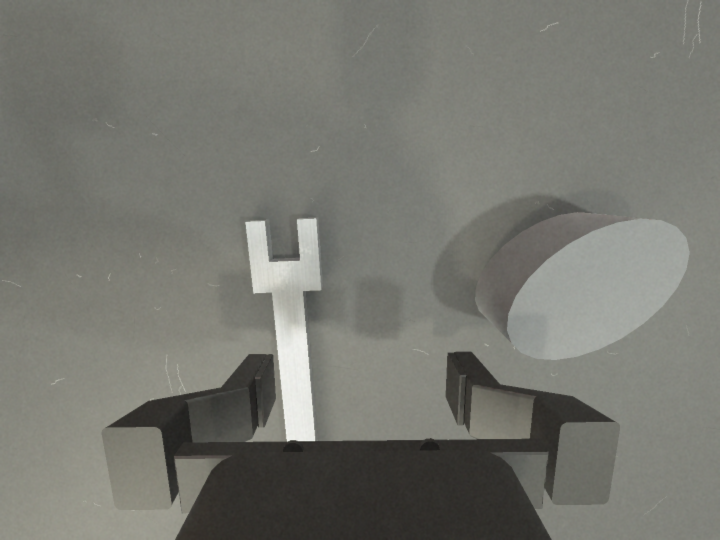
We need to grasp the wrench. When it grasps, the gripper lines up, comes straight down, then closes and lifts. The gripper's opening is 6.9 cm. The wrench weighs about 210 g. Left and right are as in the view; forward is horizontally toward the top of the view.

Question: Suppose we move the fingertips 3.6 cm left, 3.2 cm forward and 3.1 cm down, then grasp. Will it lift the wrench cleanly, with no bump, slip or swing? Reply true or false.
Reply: false
